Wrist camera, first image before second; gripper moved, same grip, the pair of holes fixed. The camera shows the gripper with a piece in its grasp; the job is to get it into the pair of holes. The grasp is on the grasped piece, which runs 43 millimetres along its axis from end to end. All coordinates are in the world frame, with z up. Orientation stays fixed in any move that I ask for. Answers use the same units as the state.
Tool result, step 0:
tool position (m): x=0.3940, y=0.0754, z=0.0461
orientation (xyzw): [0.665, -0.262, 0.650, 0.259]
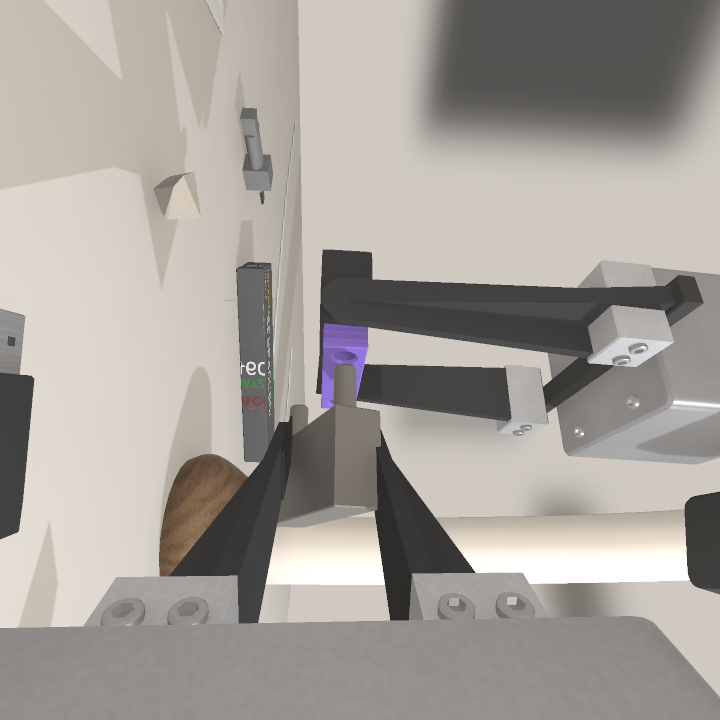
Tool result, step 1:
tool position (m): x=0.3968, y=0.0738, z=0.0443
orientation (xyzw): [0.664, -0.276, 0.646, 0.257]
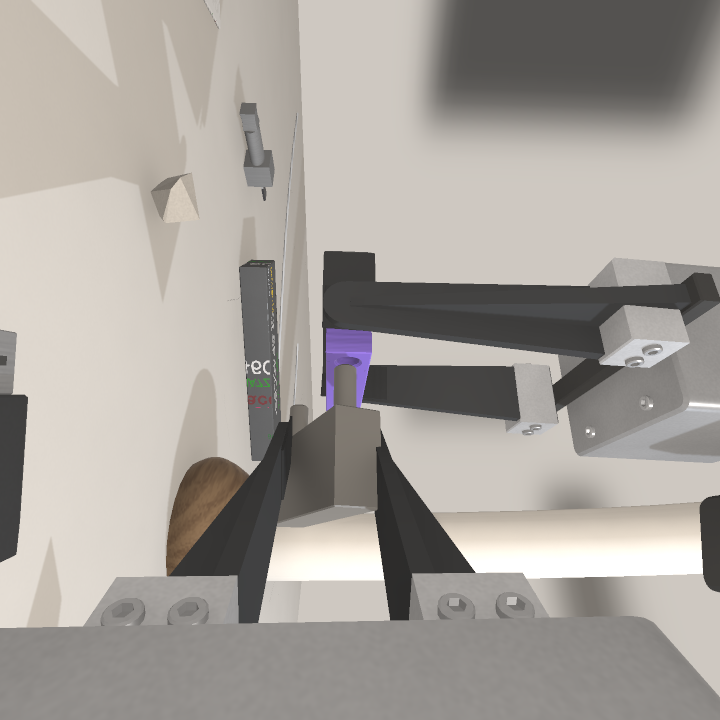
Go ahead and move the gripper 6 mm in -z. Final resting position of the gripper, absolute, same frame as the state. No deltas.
x=0.3968, y=0.0738, z=0.0383

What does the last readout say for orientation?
[0.664, -0.276, 0.646, 0.257]
